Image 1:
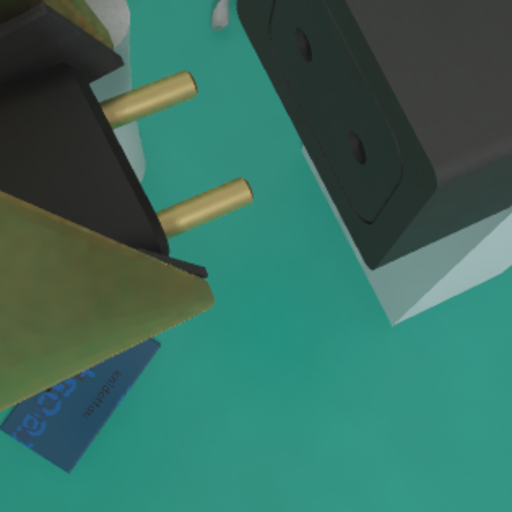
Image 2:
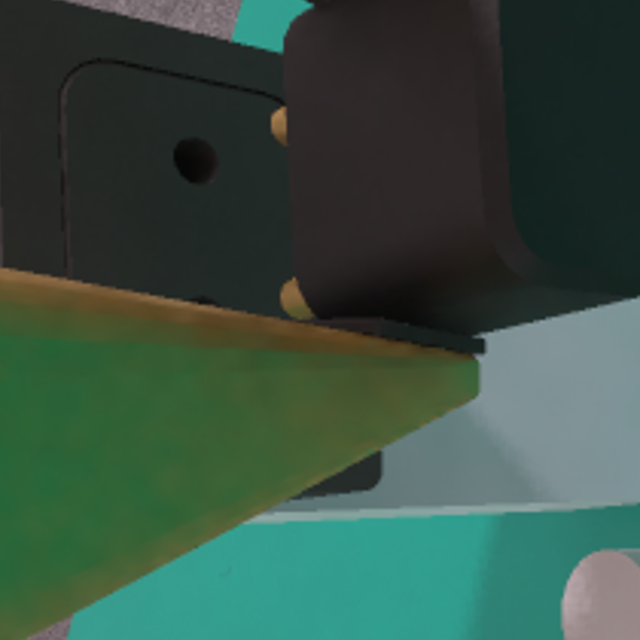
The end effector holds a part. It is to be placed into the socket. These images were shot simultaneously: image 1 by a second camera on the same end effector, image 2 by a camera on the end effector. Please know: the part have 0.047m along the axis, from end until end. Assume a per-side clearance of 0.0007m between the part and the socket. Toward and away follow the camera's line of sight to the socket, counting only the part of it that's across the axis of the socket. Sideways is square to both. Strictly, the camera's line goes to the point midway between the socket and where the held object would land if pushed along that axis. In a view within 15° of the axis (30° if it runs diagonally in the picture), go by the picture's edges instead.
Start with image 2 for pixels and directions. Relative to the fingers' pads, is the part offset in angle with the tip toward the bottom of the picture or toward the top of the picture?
down
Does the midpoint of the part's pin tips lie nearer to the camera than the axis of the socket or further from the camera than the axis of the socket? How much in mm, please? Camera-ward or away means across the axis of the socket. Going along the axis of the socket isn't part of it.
0.3 mm nearer
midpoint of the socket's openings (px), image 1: [330, 96]
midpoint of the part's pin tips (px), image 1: [220, 135]
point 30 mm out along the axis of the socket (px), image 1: [158, 164]
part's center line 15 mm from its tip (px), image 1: [131, 171]
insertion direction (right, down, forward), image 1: [0.86, -0.43, 0.27]
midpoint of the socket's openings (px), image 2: [200, 240]
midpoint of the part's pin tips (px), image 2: [291, 214]
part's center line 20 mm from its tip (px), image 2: [402, 174]
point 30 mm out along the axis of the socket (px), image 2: [349, 187]
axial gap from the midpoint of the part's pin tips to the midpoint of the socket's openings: 19.1 mm
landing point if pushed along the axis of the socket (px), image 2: [200, 245]
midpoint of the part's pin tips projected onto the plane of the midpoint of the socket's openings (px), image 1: [328, 92]
